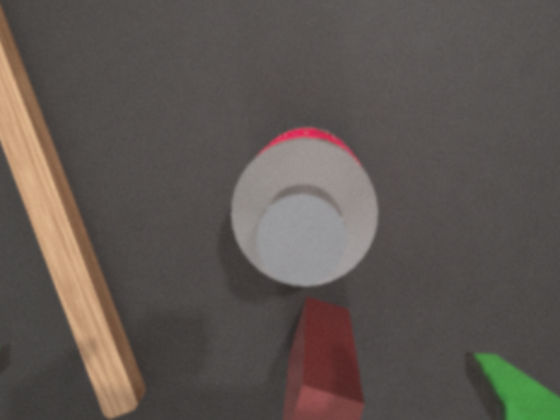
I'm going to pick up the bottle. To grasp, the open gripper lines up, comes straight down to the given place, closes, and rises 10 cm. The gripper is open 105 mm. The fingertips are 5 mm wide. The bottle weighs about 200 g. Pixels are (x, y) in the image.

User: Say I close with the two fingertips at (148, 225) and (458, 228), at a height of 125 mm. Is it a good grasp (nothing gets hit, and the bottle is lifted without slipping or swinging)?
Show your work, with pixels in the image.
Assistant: Way in: clear.
The fingers overlap it by 17 mm from their tips.
Width at the pads: 27 mm
Once gripped, the pads press on it head-on.
Weight: about 200 g
Center of mass: (305, 195), 2 mm horizontally from the middle of where it's gripped
The pads can hold that.
Answer: Yes
